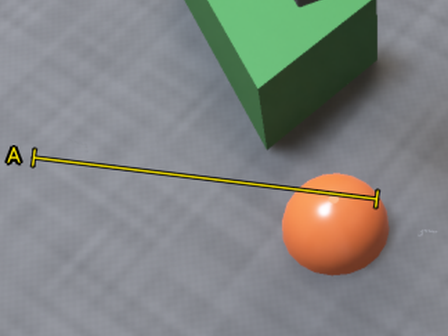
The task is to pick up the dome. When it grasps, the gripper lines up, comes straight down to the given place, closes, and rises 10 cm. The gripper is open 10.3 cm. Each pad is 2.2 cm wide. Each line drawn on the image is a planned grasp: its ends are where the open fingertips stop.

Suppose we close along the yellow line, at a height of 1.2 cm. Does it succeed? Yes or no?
No
